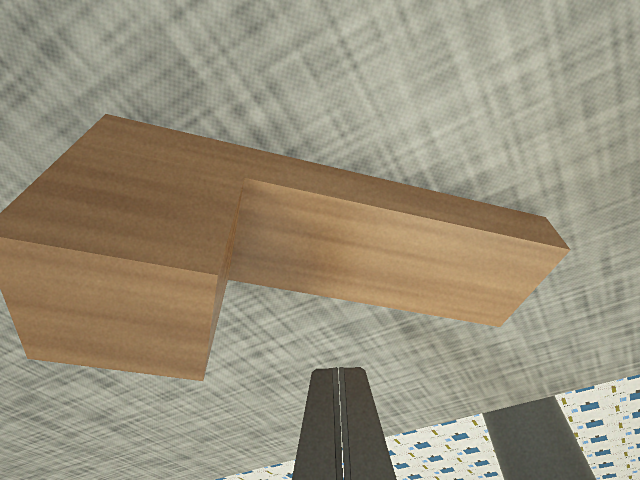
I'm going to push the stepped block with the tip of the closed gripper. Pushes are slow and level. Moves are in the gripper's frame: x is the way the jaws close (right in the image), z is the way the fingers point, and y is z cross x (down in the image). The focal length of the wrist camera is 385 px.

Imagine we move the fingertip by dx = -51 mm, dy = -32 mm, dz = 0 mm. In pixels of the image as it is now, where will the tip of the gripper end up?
[140, 314]

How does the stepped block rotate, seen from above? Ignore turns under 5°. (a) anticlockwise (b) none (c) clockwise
c
